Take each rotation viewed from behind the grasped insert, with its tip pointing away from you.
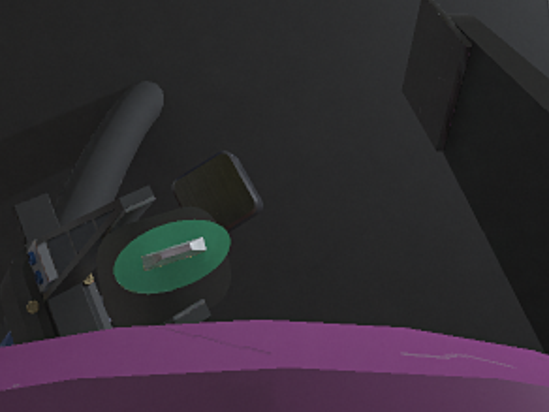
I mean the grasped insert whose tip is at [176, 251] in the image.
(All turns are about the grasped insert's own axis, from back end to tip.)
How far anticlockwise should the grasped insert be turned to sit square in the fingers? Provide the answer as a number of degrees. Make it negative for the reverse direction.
-11
